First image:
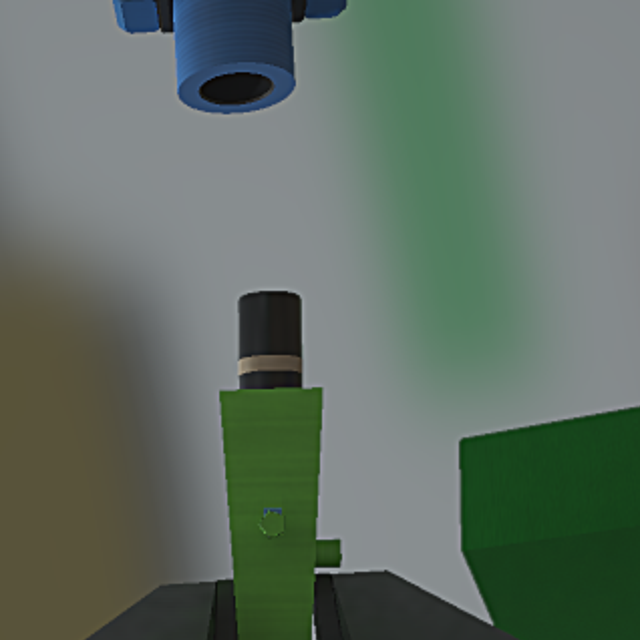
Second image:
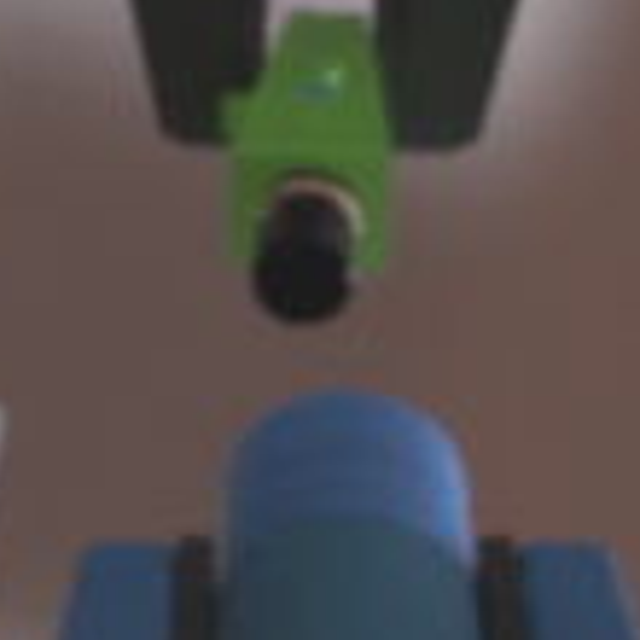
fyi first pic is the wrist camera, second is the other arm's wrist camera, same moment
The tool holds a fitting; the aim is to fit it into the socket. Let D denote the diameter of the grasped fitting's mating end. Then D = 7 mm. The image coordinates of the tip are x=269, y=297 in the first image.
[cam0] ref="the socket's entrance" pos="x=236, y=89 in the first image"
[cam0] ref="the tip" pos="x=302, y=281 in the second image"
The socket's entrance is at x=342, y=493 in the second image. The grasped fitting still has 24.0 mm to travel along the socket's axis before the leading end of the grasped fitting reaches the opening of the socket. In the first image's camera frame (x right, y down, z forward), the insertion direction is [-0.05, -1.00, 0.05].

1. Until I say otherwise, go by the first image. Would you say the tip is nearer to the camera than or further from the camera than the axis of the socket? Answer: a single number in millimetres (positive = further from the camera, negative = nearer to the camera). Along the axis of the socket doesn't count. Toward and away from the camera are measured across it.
-1

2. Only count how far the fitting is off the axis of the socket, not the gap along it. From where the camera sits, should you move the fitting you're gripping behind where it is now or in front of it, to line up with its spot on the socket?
Behind

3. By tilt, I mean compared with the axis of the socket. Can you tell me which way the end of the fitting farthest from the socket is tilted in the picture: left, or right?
Left

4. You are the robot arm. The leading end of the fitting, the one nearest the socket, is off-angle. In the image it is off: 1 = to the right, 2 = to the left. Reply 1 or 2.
1

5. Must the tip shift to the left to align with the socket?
yes
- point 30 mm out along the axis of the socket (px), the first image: x=251, y=354
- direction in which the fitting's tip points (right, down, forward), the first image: [-0.01, -1.00, 0.03]
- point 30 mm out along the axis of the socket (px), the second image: x=337, y=251
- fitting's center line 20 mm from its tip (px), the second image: x=314, y=161
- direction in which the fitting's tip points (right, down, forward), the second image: [-0.04, 0.49, -0.87]
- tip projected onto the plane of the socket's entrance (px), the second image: x=300, y=481
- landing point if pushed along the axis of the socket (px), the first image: x=257, y=84

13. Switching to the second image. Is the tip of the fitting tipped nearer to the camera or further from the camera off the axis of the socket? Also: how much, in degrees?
1° nearer
